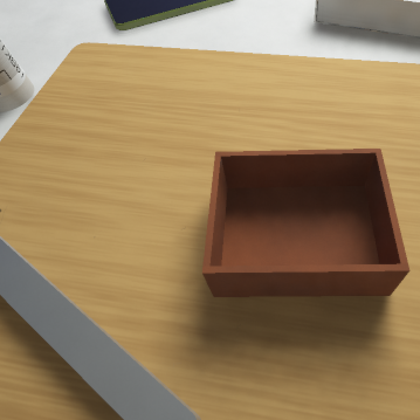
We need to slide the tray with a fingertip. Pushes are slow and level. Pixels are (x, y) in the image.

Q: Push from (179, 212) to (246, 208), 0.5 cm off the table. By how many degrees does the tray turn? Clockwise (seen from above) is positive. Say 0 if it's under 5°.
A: 15
